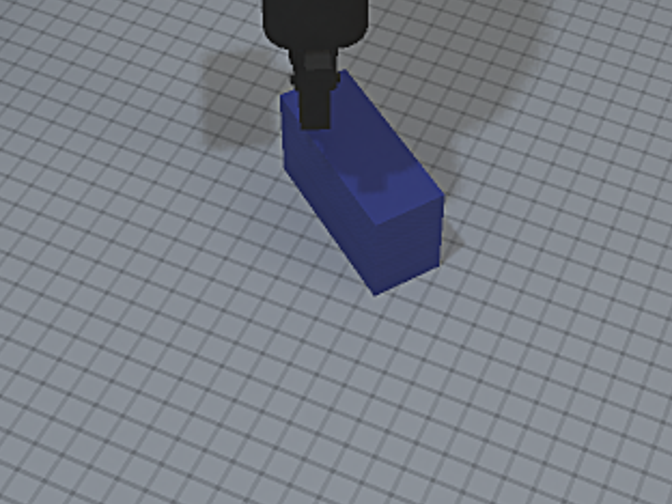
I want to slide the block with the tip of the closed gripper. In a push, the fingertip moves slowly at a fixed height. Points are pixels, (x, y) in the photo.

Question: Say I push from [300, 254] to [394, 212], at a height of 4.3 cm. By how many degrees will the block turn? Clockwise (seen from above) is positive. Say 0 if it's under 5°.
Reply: -23
